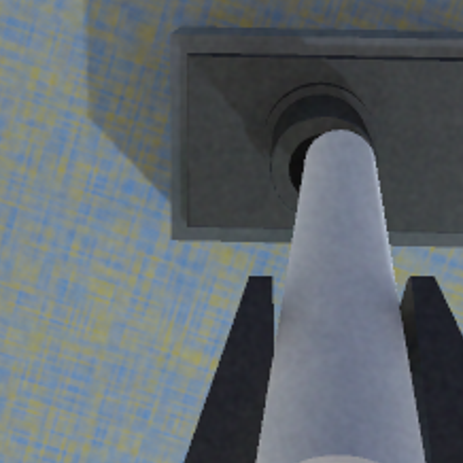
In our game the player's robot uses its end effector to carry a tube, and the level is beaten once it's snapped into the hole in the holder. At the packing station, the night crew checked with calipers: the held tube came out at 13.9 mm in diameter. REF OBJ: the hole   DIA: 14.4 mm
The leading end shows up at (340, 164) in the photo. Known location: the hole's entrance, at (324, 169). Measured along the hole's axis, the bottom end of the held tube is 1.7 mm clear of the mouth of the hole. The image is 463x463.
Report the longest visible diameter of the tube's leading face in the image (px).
70 px
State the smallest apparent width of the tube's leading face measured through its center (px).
68 px
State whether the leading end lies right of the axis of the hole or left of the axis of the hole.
right
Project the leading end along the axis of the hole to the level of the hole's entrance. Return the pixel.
(339, 162)
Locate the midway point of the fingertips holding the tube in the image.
(335, 306)
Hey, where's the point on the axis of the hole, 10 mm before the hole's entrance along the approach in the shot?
(326, 180)
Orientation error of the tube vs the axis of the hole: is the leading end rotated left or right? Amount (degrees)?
right, 3.1°
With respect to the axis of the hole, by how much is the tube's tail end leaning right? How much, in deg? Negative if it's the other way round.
-3.1
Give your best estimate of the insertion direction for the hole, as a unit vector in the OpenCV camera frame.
[0.04, -0.26, 0.96]
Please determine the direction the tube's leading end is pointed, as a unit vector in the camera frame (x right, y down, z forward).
[0.09, -0.26, 0.96]
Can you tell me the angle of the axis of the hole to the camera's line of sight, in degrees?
13.1°
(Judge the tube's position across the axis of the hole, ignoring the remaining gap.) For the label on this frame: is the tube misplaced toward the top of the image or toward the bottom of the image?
Top
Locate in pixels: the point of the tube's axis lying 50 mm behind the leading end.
(340, 238)
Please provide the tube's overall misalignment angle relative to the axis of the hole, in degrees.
3.1°
